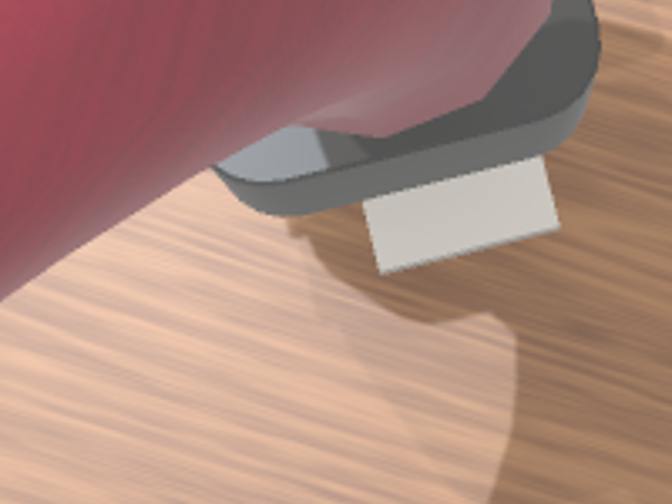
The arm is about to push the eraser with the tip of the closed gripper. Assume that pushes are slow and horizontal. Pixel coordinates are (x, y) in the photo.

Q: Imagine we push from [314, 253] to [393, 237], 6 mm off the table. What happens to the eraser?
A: It slides along with almost no turn.
